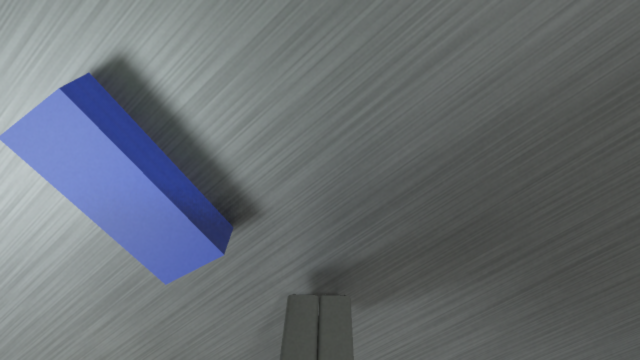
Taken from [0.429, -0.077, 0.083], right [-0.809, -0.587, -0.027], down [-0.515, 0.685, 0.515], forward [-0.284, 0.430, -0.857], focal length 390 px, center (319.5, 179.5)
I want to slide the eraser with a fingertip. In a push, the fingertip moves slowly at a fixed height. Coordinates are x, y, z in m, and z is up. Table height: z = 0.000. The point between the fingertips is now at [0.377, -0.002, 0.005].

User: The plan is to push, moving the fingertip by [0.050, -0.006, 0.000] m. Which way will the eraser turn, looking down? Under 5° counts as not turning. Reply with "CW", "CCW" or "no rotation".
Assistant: no rotation
